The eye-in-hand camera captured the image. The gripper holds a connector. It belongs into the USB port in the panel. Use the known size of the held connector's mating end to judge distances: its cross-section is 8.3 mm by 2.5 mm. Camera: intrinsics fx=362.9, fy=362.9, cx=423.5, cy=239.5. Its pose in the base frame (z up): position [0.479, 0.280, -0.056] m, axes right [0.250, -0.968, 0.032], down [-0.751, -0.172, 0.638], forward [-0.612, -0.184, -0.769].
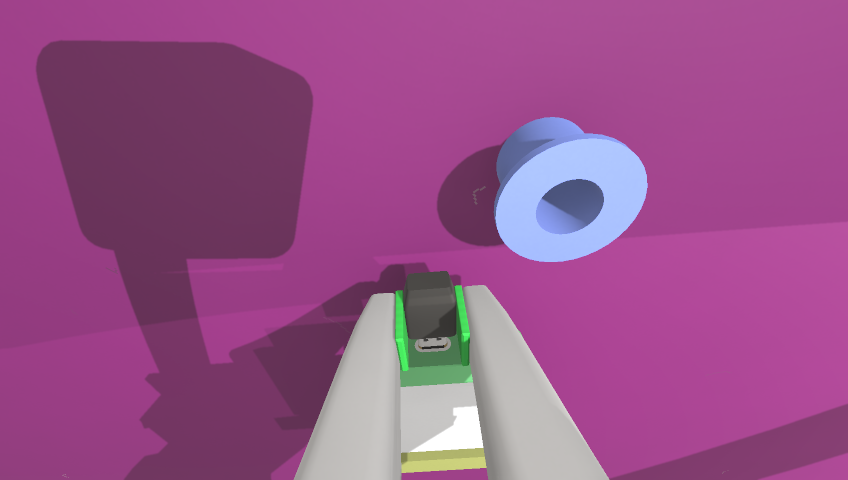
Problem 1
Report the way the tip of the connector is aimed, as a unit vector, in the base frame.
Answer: [-0.95, -0.30, 0.00]

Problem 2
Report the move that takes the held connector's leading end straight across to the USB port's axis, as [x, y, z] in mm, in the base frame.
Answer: [0.0, 0.0, -1.6]

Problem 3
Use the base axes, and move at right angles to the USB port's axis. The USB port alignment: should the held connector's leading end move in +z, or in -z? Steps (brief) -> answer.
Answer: Move right ≈ 0.0 mm, along [0.31, -0.95, -0.02]
Move away from the camera ≈ 1.6 mm, along [-0.01, 0.02, -1.00]
z: 0.0 × -0.02 + 1.6 × -1.0 = -1.6 mm
Answer: -z

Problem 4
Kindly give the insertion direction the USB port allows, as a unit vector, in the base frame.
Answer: [-0.95, -0.31, 0.00]

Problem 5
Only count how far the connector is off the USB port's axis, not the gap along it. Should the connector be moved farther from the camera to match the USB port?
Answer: Yes

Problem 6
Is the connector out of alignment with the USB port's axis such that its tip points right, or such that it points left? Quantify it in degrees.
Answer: left, 1°

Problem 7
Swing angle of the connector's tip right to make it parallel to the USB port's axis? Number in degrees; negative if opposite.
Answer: 1
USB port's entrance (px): (432, 344)
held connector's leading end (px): (432, 342)
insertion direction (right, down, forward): [0.07, 0.77, 0.64]
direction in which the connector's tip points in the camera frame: [0.05, 0.77, 0.64]
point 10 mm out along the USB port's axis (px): (431, 323)
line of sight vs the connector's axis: 34°
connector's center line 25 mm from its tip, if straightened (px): (427, 282)
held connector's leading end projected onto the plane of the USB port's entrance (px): (433, 349)
